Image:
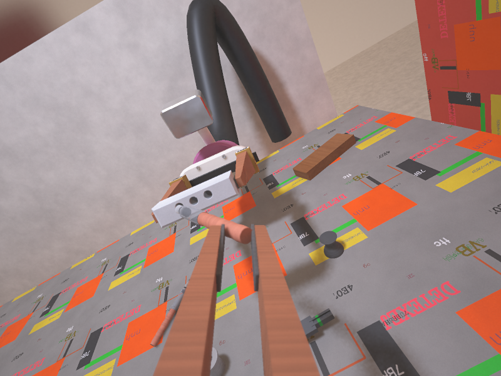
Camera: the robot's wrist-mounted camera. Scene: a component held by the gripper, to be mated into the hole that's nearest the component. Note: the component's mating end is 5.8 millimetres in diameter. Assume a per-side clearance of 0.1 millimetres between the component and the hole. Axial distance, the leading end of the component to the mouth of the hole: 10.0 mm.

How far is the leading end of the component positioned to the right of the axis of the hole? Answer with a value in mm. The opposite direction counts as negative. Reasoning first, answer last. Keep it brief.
Tip at (179, 209), hole at (179, 207)
Gap along the axis ≈ 10.0 mm
Pushed straight in, it lands at (182, 205)
Its miss has a component of 2.9 px to the right
Scale that way ≈ 1.4 px/mm
Offset = 2.9 / 1.4 = 2.1 mm
Final answer: 2.1
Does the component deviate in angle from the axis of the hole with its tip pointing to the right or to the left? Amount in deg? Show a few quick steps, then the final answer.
Tip at (179, 209)
50 mm back along its center line: (214, 223)
If it were straight, that would be at (155, 239)
The difference has a component of 56.0 px to the right
At about 1.99 px/mm, that's 56.0 / 1.99 = 28.1 mm
Its back end leans asin(28.1 / 50) = 34° that way, so its tip points to the left
Final answer: 34° left
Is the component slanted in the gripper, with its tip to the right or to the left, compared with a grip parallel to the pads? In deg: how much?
34° left
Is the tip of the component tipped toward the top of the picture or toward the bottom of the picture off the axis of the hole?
down
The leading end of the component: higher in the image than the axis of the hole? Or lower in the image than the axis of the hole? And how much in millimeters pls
1.5 mm higher
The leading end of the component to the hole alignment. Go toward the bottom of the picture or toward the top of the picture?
down
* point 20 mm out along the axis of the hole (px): (172, 216)
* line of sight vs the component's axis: 23°
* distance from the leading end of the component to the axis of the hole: 2.6 mm
